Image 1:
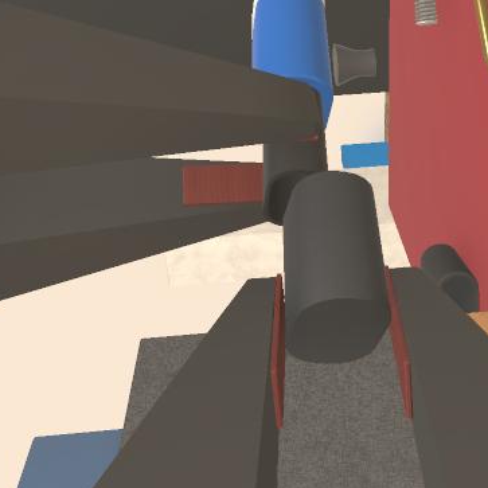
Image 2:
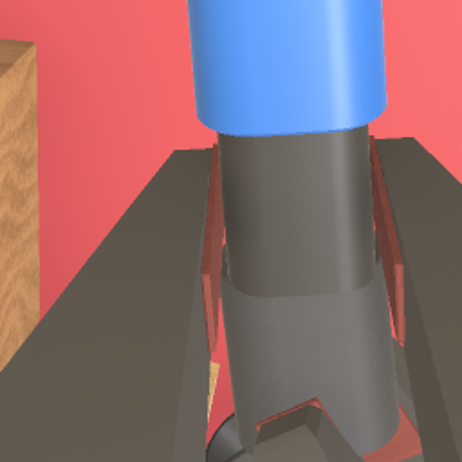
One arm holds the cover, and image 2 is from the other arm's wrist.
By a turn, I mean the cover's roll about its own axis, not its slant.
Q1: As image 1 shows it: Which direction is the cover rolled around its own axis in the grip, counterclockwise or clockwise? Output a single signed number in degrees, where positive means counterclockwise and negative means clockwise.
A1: -16

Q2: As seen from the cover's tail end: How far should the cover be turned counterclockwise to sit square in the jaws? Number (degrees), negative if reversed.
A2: 16

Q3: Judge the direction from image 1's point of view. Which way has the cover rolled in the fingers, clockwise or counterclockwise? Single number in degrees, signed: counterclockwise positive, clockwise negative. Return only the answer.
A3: -16
